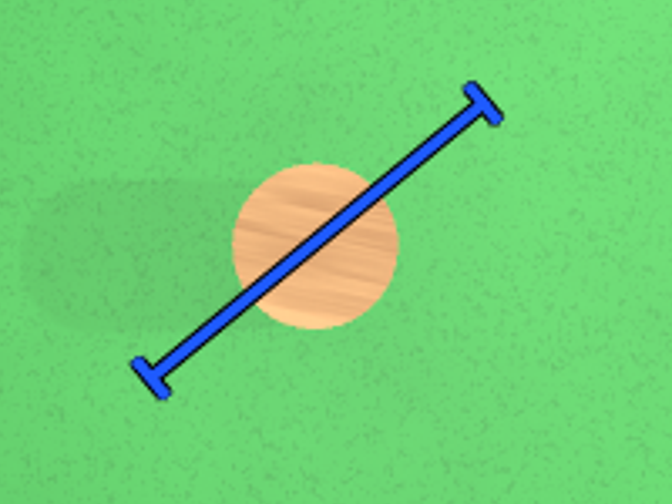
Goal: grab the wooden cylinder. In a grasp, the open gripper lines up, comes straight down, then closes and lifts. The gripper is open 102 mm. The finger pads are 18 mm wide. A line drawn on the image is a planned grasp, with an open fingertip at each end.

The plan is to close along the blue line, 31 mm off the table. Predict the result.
It's held firmly, and lifts cleanly.
